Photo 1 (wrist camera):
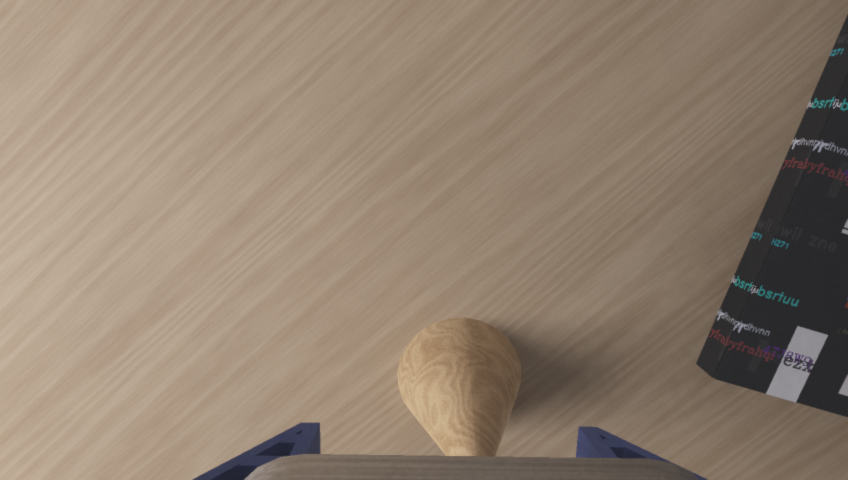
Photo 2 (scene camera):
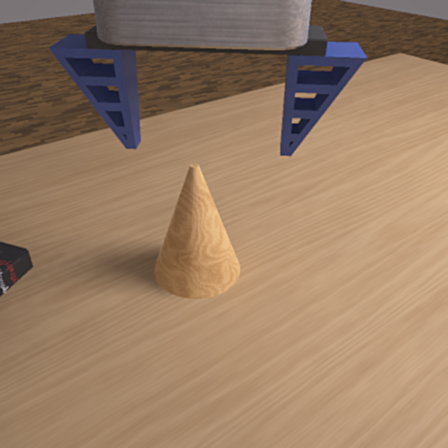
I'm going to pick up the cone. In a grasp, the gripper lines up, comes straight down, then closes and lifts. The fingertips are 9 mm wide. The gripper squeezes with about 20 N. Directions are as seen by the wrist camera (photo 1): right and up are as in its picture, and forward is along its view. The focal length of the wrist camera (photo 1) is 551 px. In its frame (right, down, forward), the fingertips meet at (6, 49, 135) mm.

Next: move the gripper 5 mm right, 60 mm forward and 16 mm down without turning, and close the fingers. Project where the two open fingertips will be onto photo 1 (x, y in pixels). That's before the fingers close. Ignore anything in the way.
(366, 423) and (544, 426)

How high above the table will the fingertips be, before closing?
41 mm

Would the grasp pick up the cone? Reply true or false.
true

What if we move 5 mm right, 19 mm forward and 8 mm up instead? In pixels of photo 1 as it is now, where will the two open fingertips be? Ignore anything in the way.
(349, 386) and (575, 389)

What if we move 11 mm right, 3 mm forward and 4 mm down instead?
(366, 451) and (617, 455)

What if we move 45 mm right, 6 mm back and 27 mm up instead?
(510, 333) and (776, 338)

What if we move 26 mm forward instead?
(337, 406) and (552, 410)

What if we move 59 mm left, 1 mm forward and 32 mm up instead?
(79, 307) and (337, 312)

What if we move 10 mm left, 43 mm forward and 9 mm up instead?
(313, 362) and (508, 366)

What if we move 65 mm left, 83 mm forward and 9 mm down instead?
(195, 386) and (355, 389)
